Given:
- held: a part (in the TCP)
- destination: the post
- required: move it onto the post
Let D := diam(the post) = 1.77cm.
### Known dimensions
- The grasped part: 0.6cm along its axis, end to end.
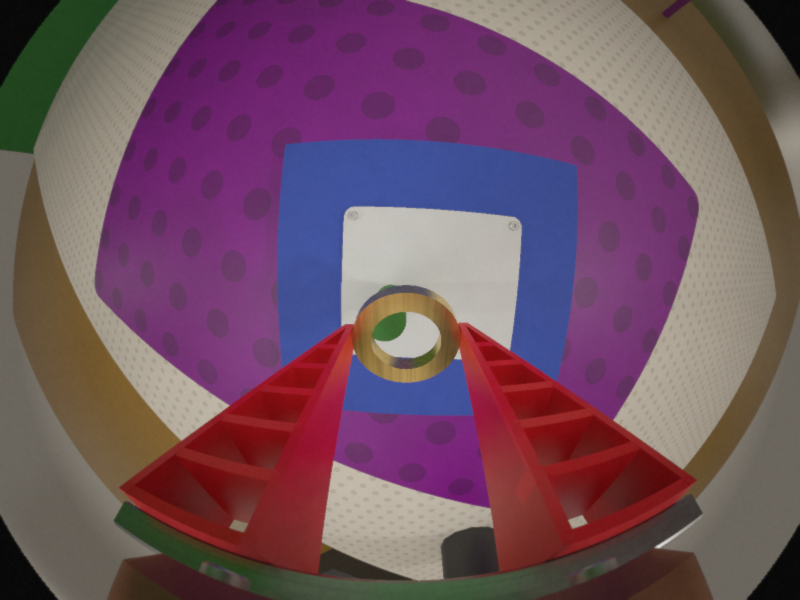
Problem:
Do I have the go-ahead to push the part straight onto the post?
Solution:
Not yet. Swing the part's tail end 17° up in the image, pivoting on its leading end. Shift the part 8.8 mm left. Then guide it straight on.
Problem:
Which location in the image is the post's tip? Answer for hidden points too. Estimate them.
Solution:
(384, 320)
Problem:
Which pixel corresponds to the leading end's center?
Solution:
(406, 332)
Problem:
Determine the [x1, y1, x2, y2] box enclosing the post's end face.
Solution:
[362, 298, 406, 341]
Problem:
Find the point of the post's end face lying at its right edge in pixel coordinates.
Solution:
(406, 320)
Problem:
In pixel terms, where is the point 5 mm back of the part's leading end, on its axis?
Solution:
(406, 340)
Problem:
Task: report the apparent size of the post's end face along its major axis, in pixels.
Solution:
44 px
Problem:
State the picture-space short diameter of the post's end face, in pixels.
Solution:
42 px
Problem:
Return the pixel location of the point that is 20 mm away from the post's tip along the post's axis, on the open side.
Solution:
(379, 334)
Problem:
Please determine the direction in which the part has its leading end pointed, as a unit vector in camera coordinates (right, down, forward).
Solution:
[0.01, -0.45, 0.89]
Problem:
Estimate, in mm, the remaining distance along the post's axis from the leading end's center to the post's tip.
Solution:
Can't tell exactly from nearly end-on: roughly 10 to 22 mm. A side view would settle it.
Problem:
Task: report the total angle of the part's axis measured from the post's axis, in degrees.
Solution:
17°
